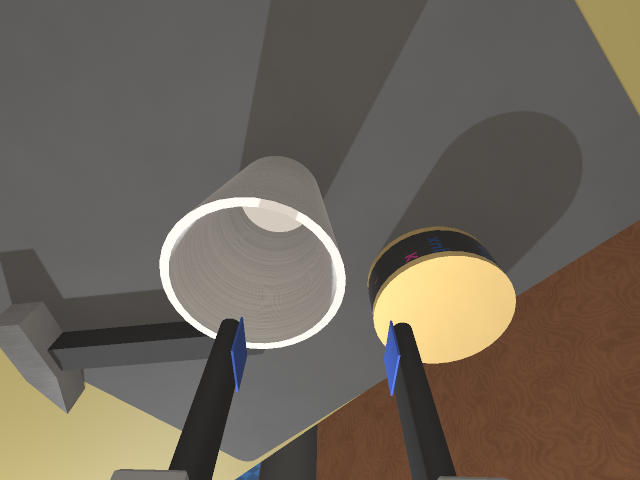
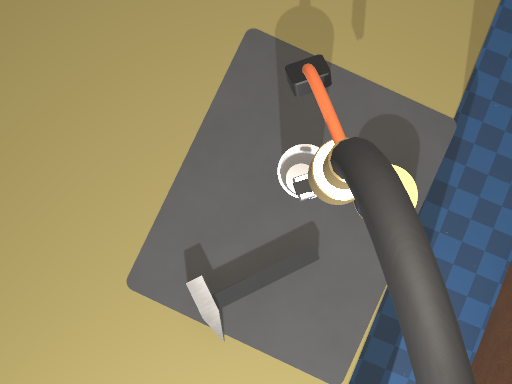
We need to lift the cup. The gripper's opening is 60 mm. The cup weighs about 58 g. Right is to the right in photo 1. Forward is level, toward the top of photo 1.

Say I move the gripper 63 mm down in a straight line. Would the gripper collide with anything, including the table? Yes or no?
Yes
